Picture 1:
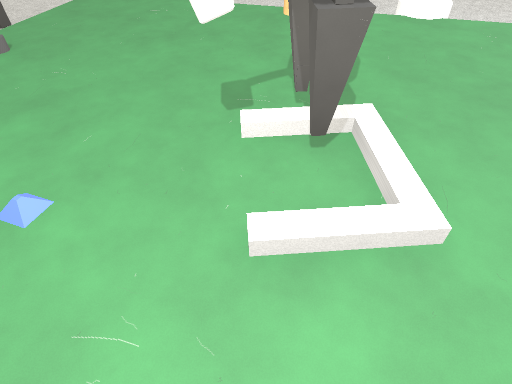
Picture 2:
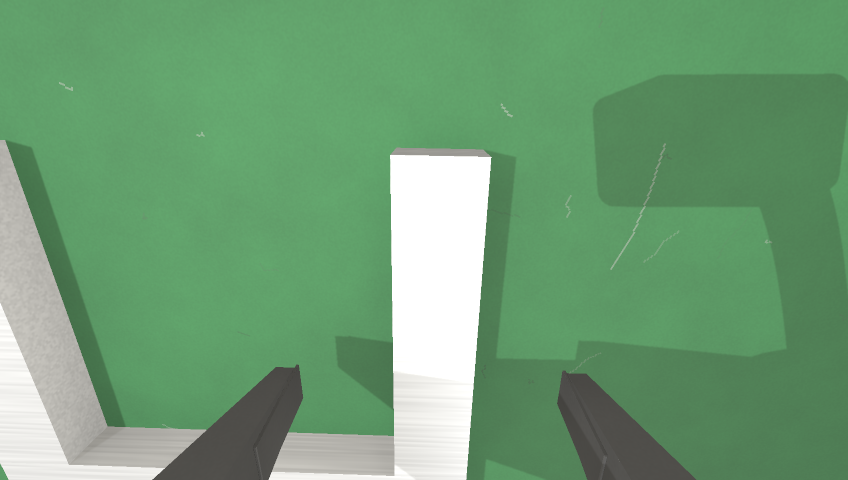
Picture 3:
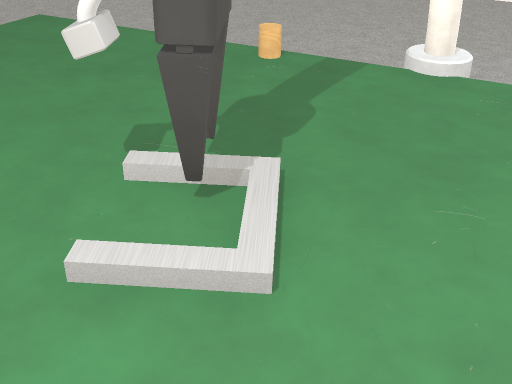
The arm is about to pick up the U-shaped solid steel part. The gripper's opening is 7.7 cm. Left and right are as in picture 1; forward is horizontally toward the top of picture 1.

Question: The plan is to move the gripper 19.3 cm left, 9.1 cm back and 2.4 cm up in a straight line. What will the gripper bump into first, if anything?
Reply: Nothing
